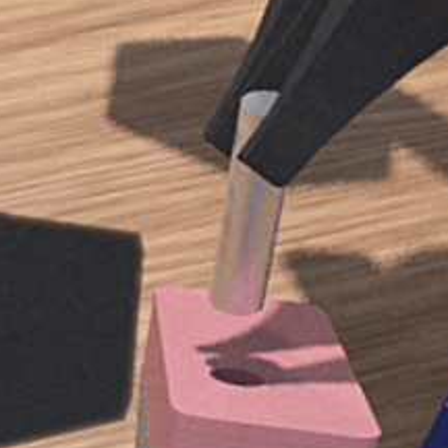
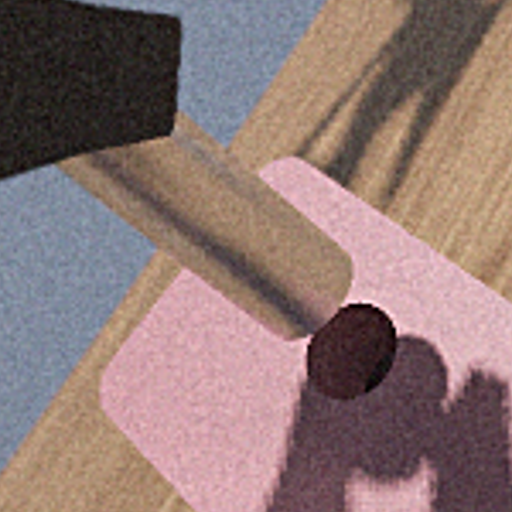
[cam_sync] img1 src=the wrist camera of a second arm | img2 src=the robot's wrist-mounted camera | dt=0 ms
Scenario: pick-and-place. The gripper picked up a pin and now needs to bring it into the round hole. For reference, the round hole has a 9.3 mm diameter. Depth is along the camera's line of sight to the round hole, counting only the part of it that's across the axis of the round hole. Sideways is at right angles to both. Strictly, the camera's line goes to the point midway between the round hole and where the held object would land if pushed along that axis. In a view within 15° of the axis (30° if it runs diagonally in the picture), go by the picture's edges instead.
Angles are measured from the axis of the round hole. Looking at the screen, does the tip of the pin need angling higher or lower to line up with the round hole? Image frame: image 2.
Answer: Higher
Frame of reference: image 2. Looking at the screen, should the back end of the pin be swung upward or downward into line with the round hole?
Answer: downward
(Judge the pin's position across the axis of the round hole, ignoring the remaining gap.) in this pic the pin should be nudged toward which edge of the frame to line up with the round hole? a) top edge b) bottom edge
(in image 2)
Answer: b
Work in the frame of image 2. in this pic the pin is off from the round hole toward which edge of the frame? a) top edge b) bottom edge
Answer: a
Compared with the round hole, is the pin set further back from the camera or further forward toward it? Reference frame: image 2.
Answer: Further forward
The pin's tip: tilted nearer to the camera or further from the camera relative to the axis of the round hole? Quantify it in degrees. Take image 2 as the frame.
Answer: 17 deg nearer
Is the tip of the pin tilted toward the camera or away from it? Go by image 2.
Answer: toward
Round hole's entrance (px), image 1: (237, 377)
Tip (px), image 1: (235, 300)
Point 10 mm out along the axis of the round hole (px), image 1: (247, 319)
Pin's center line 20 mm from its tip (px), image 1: (255, 193)
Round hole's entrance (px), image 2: (350, 351)
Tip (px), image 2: (309, 292)
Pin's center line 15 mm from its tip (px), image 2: (183, 190)
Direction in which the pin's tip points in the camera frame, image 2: [0.70, 0.59, 0.41]
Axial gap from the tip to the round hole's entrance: 12.4 mm
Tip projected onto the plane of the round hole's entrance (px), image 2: (377, 342)
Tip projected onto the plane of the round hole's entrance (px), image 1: (223, 372)
